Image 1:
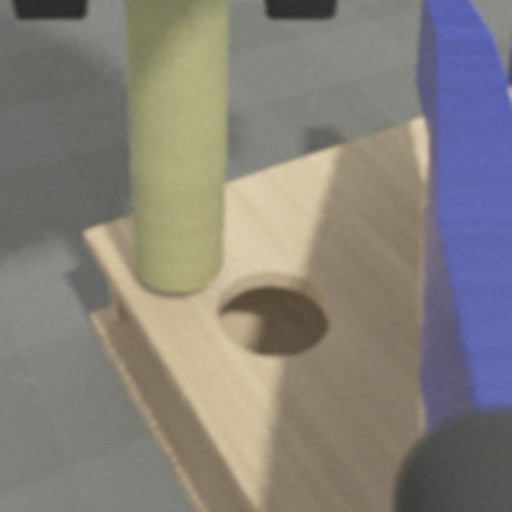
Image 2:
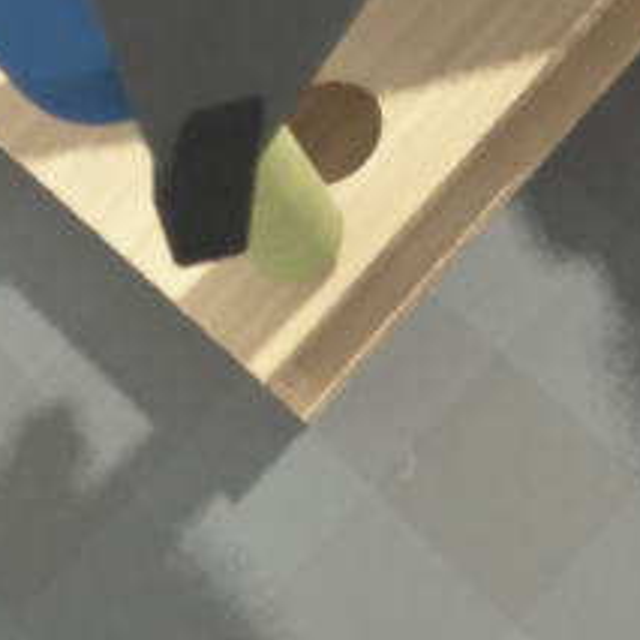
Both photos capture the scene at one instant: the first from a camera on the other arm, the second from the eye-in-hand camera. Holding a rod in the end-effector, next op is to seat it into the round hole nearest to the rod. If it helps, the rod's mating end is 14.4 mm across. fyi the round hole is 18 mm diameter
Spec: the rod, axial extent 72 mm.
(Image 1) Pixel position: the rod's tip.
[179, 259]
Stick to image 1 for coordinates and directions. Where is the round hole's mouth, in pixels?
[273, 312]
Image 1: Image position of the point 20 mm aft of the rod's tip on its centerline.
[178, 160]
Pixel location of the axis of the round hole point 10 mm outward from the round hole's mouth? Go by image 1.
[276, 264]
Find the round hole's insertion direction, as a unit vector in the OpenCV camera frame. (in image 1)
[-0.03, 0.87, 0.49]
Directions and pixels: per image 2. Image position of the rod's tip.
[292, 232]
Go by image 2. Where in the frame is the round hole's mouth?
[319, 128]
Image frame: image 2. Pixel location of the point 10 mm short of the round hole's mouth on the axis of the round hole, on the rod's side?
[300, 97]
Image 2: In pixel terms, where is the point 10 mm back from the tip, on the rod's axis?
[271, 204]
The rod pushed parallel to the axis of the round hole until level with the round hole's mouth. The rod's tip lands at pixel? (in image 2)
[299, 241]
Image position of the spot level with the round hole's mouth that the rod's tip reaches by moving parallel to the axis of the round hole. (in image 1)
[179, 275]
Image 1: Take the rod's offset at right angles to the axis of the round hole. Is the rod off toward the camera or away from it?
away
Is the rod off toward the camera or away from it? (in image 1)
away
